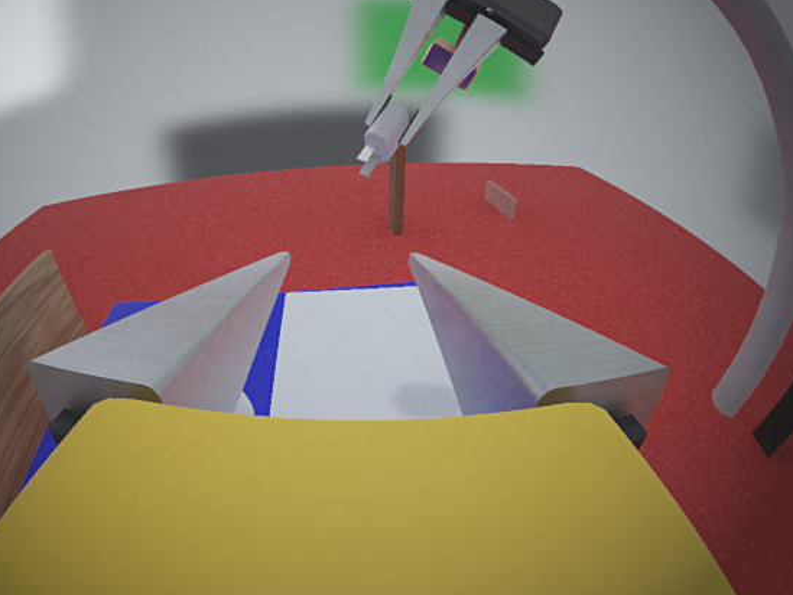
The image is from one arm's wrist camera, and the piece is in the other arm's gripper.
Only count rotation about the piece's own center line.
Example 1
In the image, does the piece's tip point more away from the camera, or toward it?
toward
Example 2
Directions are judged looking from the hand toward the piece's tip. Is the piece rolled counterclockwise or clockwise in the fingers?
clockwise
